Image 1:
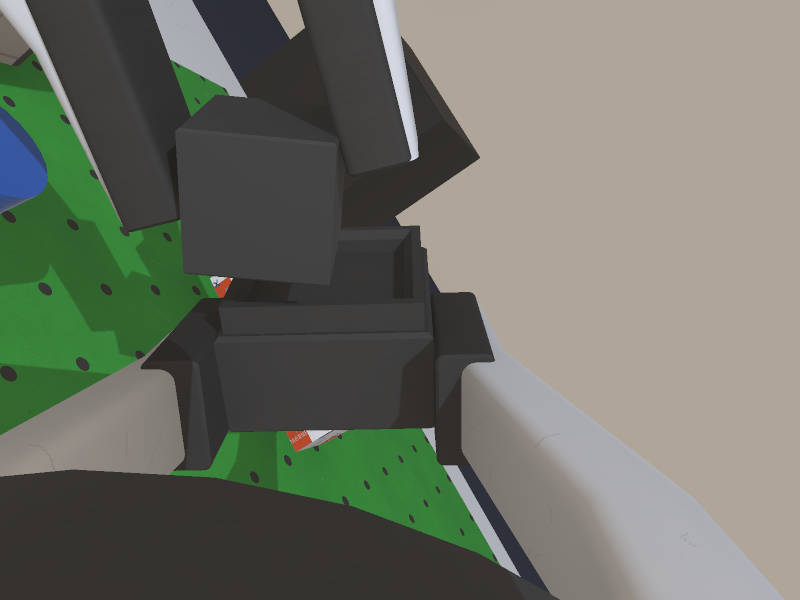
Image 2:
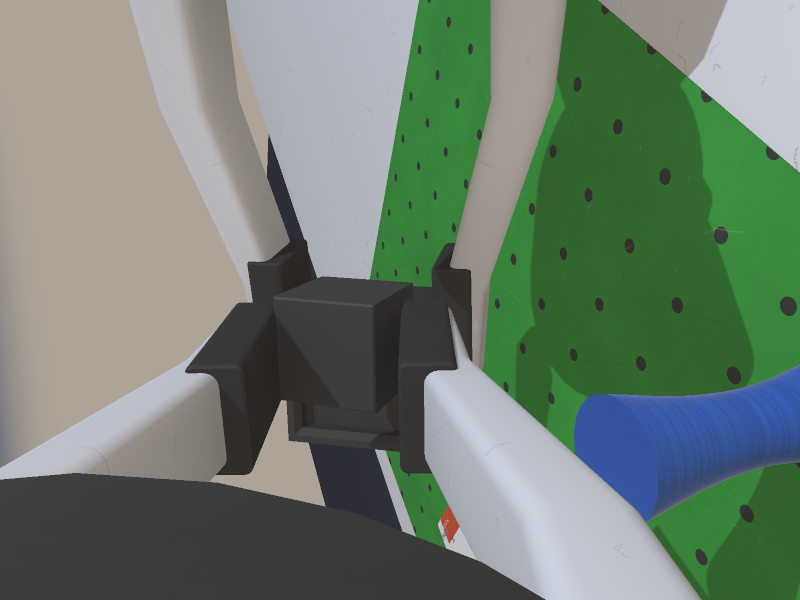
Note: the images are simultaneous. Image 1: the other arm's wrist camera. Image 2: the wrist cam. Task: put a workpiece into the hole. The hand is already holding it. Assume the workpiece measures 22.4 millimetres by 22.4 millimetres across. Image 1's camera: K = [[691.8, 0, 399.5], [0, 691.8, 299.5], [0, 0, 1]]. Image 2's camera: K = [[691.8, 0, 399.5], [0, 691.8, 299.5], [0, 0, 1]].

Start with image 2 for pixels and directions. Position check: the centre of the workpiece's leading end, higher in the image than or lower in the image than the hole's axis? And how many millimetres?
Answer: higher, 18.2 mm
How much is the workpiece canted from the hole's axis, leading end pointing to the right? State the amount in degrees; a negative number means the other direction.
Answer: 7
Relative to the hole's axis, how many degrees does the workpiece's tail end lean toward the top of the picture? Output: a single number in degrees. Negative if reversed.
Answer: 0
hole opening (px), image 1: [330, 261]
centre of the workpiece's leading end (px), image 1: [269, 251]
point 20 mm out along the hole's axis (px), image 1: [322, 163]
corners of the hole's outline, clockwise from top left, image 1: [270, 235], [403, 232], [404, 294], [242, 297]
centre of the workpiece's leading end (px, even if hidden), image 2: [368, 326]
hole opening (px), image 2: [351, 381]
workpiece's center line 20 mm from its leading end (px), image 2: [329, 351]
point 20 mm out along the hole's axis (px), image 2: [324, 412]
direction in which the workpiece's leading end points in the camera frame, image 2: [0.36, -0.22, 0.91]
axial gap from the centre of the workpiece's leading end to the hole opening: 10.6 mm
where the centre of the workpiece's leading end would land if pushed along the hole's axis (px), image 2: [380, 314]
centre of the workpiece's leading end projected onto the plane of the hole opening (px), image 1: [276, 306]
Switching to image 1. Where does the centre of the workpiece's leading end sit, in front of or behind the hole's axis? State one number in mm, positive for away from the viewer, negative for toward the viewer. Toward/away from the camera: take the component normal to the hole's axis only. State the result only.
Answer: -16.6
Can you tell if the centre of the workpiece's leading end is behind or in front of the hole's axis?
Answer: in front
